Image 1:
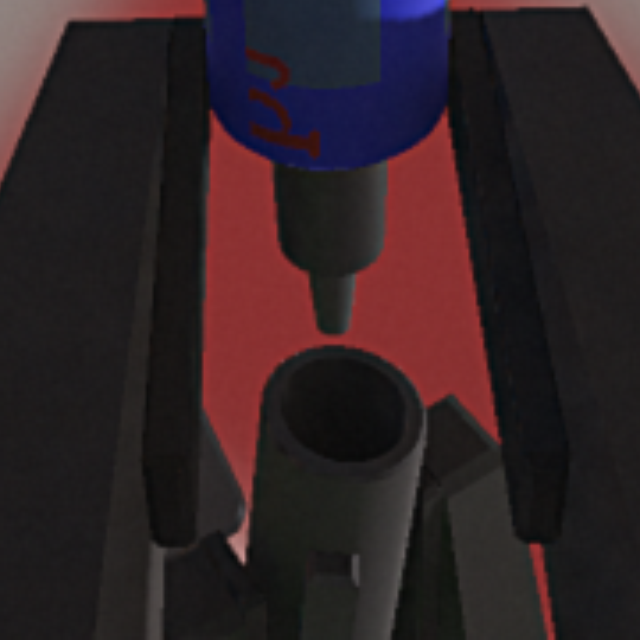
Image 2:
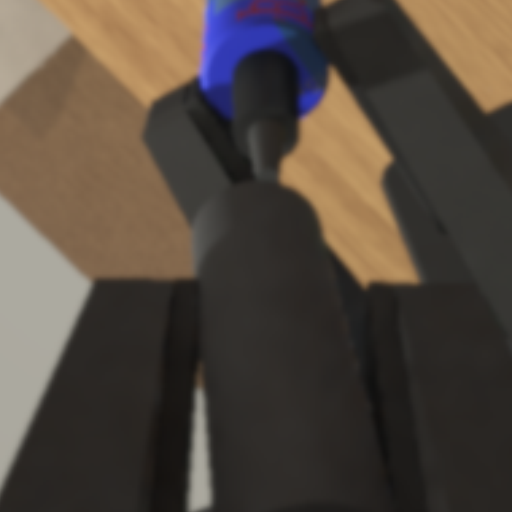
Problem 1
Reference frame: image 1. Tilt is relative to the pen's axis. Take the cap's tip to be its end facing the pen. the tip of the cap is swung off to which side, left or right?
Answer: right

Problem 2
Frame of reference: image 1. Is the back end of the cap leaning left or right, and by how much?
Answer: Left, 6°

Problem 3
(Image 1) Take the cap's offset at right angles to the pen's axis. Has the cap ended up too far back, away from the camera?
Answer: Yes

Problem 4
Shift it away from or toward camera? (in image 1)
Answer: Toward

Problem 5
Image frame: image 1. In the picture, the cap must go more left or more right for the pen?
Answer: More left

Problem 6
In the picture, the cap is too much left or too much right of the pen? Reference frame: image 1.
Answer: Too much right

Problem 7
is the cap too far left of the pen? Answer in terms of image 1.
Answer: no
